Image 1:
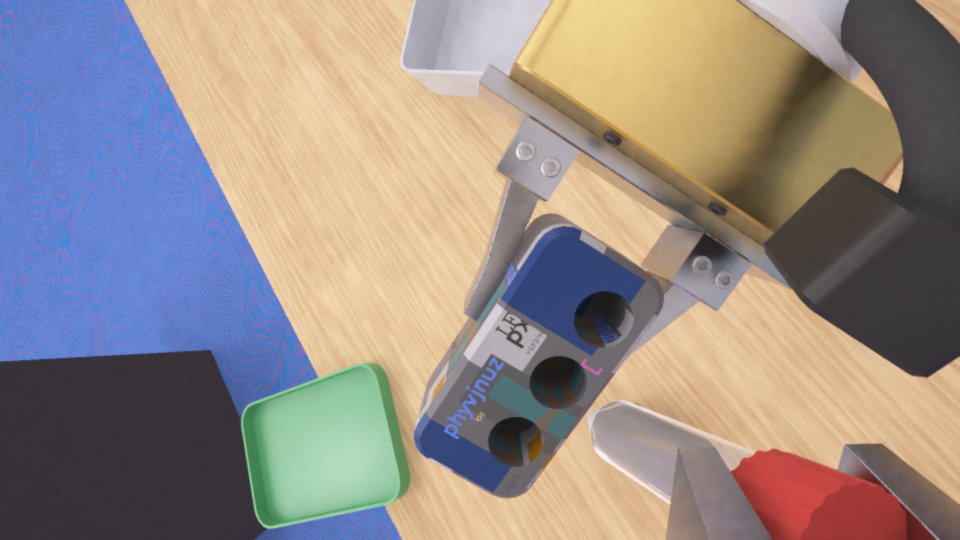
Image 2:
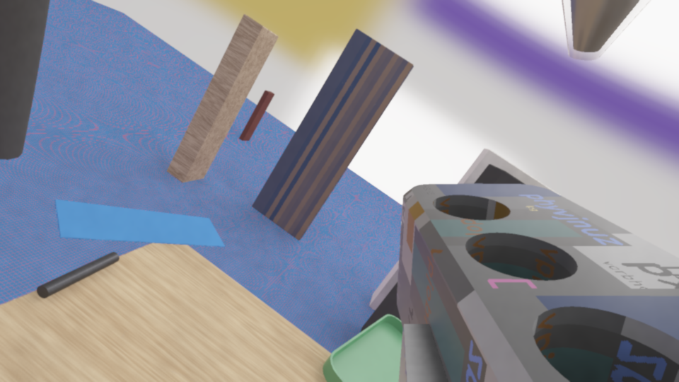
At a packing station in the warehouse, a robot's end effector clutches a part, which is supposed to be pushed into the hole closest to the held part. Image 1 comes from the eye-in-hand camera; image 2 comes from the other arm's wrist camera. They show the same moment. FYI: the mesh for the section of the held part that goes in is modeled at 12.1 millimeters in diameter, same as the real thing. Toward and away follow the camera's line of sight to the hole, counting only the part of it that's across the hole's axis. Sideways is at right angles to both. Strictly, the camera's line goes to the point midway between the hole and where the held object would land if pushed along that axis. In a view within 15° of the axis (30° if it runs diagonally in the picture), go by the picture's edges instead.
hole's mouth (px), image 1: [558, 382]
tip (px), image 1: [594, 418]
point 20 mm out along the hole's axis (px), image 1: [570, 420]
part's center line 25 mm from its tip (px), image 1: [662, 454]
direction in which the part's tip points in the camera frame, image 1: [-0.23, 0.05, 0.97]
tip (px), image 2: [583, 56]
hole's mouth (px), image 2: [518, 253]
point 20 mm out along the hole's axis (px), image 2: [540, 125]
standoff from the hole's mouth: 28.7 mm
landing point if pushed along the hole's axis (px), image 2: [540, 275]
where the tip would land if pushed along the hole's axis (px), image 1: [572, 364]

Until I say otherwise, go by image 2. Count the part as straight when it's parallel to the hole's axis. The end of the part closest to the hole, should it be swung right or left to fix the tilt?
It should be swung right.

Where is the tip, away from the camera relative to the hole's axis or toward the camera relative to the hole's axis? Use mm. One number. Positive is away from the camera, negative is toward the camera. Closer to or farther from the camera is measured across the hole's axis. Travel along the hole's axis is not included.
-5.7

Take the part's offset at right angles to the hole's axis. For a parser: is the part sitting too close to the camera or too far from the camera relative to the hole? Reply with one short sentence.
It is too close to the camera.

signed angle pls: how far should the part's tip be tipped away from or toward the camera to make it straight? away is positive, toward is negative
-20°

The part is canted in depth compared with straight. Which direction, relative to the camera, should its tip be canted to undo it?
Toward the camera

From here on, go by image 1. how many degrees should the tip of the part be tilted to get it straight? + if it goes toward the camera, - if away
+10°

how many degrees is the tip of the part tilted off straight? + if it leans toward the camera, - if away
-10°
